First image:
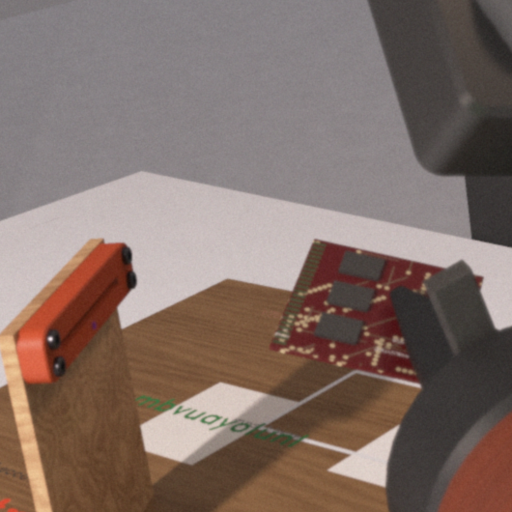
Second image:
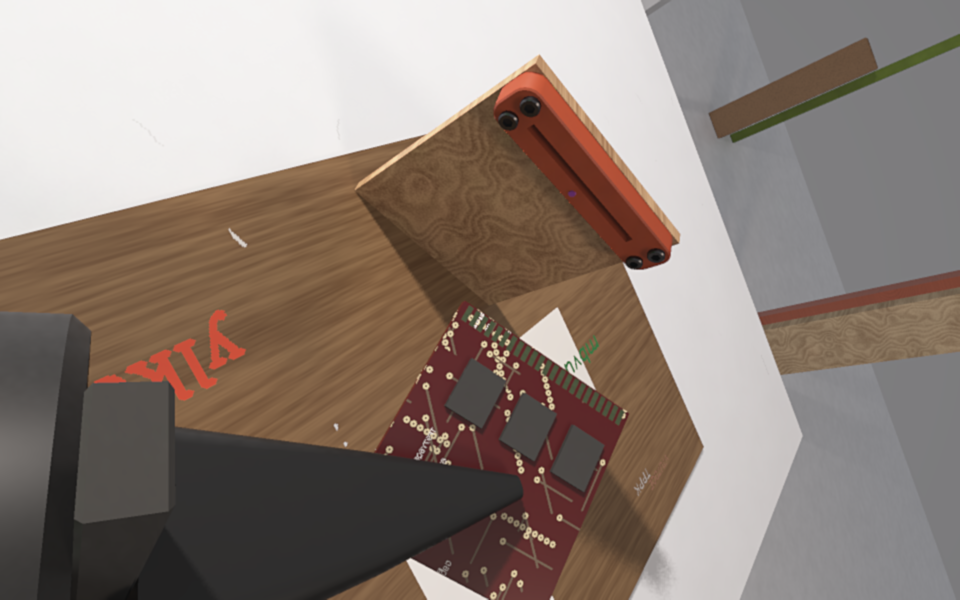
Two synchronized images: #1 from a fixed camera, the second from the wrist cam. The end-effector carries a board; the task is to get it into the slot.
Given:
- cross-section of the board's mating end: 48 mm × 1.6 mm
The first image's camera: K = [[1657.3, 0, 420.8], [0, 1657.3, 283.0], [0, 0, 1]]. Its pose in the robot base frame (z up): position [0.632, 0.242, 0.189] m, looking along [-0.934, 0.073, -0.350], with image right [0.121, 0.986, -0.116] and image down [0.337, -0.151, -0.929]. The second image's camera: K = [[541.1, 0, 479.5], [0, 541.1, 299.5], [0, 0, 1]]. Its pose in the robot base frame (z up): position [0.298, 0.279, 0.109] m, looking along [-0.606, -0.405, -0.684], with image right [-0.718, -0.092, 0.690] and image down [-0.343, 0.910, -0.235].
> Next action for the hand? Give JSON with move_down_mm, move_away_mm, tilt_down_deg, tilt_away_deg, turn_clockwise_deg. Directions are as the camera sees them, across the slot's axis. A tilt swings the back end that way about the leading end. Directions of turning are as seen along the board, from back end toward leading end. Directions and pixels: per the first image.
{"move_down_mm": 2.3, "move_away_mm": 0.1, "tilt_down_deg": -16, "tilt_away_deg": -6, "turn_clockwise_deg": 16}
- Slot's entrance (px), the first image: (90, 311)
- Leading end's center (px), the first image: (292, 291)
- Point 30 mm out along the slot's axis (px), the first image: (194, 305)
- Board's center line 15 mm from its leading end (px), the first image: (346, 304)
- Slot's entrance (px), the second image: (583, 187)
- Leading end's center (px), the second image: (549, 359)
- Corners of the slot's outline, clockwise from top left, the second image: (526, 128), (533, 124), (632, 239), (625, 242)
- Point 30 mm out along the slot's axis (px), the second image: (563, 267)
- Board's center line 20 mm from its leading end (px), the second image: (509, 439)
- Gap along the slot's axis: 58 mm
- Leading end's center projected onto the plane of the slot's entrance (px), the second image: (591, 186)
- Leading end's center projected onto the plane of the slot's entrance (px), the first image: (90, 303)
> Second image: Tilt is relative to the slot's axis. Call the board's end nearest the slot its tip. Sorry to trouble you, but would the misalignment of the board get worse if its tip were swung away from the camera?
No
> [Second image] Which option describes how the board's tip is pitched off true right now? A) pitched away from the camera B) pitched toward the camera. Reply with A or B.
B
